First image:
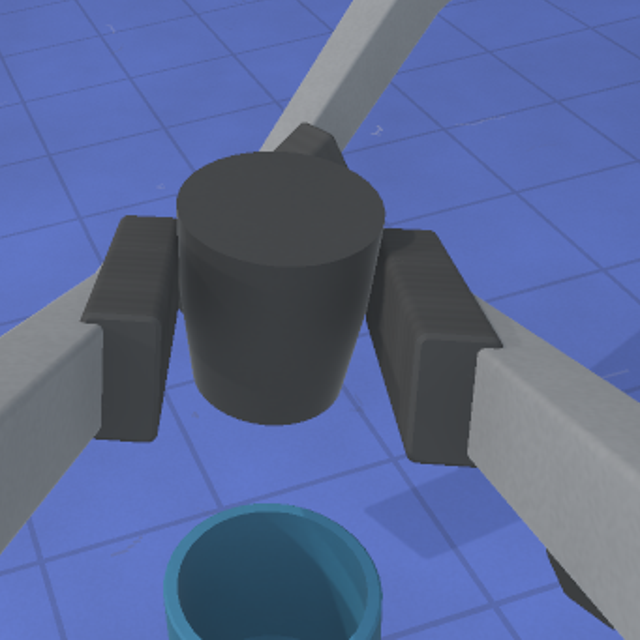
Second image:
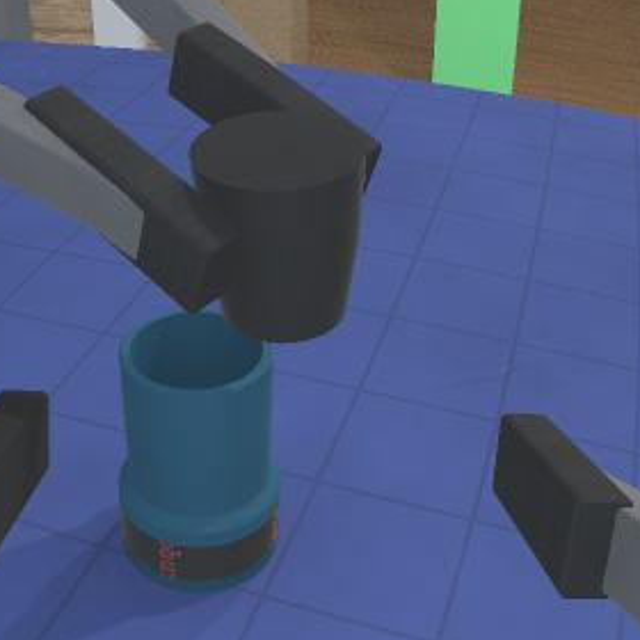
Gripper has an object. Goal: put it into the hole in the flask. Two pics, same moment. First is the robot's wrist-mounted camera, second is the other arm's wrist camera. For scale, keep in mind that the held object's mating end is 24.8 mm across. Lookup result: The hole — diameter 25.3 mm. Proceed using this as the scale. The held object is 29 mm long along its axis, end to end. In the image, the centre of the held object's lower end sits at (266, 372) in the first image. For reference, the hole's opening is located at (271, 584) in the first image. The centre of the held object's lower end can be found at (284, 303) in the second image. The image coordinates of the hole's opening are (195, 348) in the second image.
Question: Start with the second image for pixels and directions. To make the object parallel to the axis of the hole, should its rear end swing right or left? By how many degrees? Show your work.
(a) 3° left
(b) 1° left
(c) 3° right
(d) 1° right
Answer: Lower end at (284, 303)
20 mm back along its center line: (279, 197)
If it were straight, that would be at (286, 193)
The difference has a component of 7.0 px left
At about 6.52 px/mm, that's 7.0 / 6.52 = 1.1 mm
Its rear end leans asin(1.1 / 20) = 3° that way, so its lower end points right
Answer: c
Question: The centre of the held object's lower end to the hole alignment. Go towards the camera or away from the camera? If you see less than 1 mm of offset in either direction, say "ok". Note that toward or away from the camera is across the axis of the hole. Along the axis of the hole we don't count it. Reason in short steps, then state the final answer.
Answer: The second image: lower end at (284, 303), hole at (195, 348)
The first image: lower end at (266, 372), hole at (271, 584)
Let g be the gap along the axis, d the offset away from the second image's camera, and s the offset to the right in the second image
s ≈ 15.5 mm
In the second image it looks 6.9 mm out along the axis: 0.82 g + 0.57 d - 0.03 s = 6.9
In the first image it looks 28.4 mm out along the axis: 0.61 g - 0.52 d + 0.59 s = 28.4
Solving: g = 19.1 mm, d = -14.6 mm
Answer: Away
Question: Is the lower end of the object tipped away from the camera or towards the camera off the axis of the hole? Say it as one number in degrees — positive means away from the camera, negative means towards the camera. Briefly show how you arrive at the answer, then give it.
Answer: If it were straight, the object would be seen about 58° from end-on
It's seen about 54° from end-on
Its rear end leans 58 - 54 = 4° towards the camera, so its lower end points away from the camera
Answer: 4
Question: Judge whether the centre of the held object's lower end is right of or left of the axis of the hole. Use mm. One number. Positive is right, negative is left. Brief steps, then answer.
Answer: Lower end at (284, 303), hole at (195, 348)
Gap along the axis ≈ 19.1 mm
Pushed straight in, it lands at (280, 395)
Its miss has a component of 85.0 px right
Scale that way ≈ 5.5 px/mm
Offset = 85.0 / 5.5 = 15.5 mm
Answer: 15.5
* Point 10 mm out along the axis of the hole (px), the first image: (269, 534)
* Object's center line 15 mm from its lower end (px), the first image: (273, 288)
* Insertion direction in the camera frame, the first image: [0.11, 0.83, 0.54]
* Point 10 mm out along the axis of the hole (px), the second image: (194, 303)
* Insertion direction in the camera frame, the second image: [0.07, 0.80, 0.59]
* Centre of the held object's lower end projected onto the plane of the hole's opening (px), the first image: (270, 467)
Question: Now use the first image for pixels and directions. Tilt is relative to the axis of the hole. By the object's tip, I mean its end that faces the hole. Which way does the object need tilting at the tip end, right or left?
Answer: Right
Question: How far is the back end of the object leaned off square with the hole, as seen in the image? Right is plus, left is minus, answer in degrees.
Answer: 5°
